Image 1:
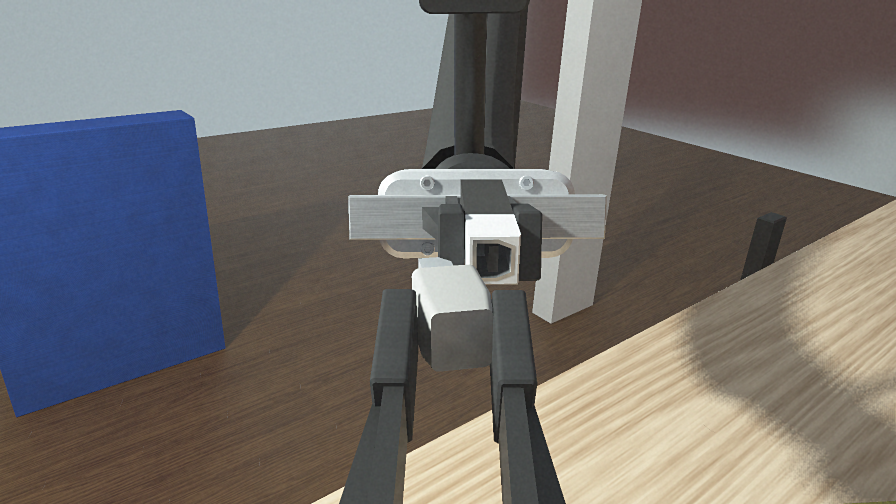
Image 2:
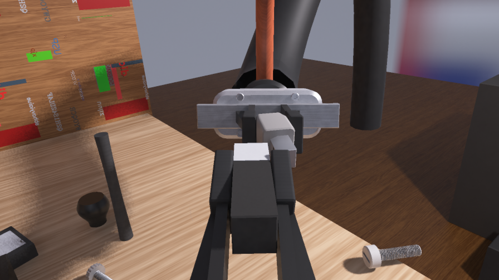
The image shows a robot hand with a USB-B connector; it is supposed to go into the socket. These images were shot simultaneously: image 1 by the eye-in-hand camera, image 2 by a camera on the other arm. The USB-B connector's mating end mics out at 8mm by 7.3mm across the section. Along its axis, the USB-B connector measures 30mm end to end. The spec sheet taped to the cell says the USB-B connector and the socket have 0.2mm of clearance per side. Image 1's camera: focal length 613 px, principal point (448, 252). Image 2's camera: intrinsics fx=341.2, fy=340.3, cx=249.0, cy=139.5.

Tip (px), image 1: (434, 273)
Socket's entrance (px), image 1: (493, 260)
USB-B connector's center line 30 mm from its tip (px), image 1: (461, 340)
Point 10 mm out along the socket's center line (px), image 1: (498, 280)
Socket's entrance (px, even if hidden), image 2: (251, 157)
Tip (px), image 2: (286, 159)
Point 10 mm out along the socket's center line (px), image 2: (250, 145)
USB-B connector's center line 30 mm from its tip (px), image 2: (268, 125)
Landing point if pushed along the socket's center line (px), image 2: (287, 162)
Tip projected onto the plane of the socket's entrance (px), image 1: (434, 269)

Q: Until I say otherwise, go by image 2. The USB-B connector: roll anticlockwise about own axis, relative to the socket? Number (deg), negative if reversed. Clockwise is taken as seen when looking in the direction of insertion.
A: 0.0

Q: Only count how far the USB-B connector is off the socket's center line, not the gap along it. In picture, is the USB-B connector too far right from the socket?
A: Yes

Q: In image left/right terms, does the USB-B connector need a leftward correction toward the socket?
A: Yes

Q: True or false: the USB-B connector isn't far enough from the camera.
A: False

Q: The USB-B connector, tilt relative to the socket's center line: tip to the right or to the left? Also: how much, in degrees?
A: Right, 8.7°

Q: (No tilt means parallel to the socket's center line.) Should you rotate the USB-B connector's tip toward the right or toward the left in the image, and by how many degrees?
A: Toward the left, 8.7°

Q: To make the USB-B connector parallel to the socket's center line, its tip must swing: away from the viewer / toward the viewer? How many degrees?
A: Toward, 3.7°

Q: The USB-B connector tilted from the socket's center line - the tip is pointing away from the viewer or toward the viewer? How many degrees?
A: Away, 3.7°
